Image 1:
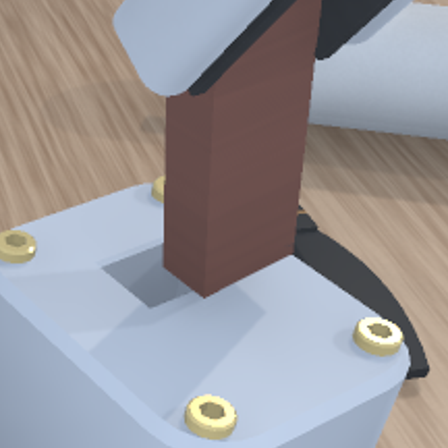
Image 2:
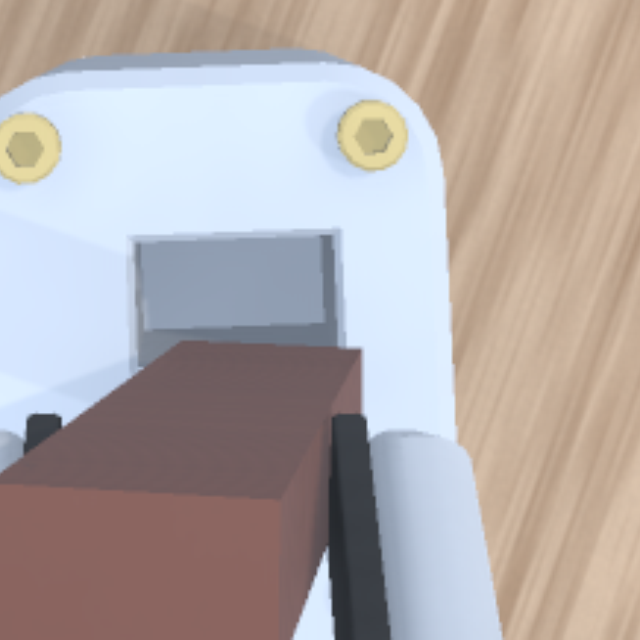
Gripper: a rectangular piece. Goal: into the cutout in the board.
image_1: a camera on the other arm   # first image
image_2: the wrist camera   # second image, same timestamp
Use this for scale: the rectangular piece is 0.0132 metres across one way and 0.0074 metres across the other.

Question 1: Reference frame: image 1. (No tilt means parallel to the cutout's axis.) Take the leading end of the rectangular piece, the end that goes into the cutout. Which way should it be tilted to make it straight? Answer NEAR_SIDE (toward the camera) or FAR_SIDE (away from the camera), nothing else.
NEAR_SIDE

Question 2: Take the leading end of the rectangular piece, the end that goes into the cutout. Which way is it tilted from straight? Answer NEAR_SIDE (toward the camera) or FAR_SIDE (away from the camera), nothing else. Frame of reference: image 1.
FAR_SIDE

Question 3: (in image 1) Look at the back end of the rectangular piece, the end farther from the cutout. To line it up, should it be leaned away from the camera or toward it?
Away

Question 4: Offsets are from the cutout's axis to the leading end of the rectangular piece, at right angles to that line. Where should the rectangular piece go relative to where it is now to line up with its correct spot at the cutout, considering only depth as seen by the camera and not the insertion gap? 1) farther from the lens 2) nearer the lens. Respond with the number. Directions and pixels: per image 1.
1

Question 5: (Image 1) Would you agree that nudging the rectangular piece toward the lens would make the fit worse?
Yes

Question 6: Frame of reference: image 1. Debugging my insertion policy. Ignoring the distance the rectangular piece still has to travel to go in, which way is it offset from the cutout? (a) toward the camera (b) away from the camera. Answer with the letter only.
a

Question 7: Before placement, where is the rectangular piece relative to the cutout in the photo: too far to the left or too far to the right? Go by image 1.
It's too far to the right.

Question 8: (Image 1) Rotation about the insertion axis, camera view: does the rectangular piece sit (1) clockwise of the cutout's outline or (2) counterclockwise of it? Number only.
1

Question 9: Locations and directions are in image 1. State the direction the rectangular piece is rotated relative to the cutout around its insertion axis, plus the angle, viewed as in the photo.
clockwise, 3°

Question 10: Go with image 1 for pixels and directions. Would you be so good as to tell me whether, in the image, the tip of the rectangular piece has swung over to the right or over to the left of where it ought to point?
It has swung 9° over to the right.

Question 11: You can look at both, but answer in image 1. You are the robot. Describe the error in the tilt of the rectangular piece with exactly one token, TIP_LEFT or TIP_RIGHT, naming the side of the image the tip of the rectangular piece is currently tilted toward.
TIP_RIGHT
